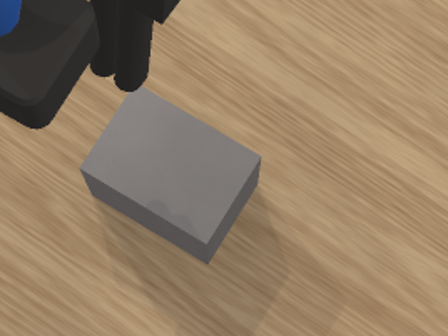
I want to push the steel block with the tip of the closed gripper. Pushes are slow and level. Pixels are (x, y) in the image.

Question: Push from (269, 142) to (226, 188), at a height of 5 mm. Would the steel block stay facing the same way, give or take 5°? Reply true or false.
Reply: false
